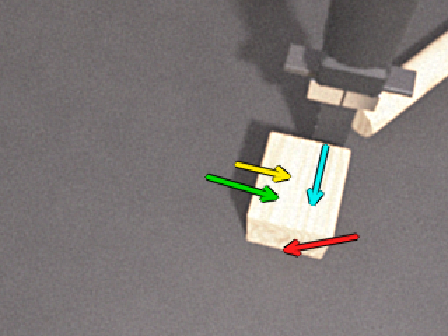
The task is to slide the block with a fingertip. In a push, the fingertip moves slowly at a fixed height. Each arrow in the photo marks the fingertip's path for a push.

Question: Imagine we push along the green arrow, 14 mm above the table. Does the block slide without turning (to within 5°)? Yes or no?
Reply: Yes
